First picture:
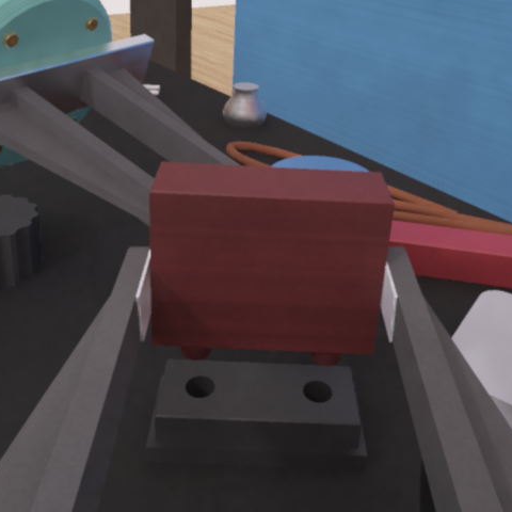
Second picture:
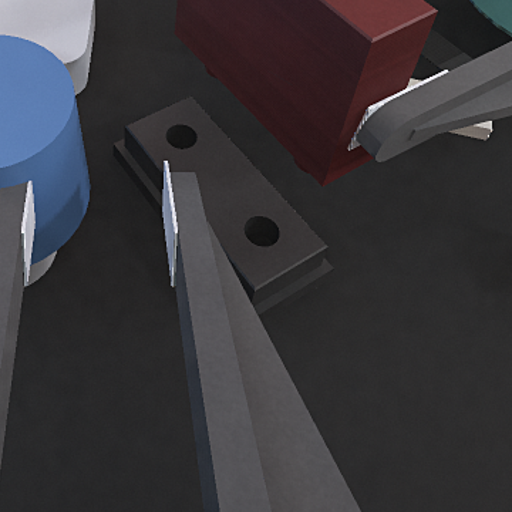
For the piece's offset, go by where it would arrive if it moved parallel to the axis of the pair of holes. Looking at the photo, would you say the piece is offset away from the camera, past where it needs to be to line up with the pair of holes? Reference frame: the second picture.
Yes
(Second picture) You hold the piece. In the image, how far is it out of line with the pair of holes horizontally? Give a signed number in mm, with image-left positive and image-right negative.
-6.5 mm
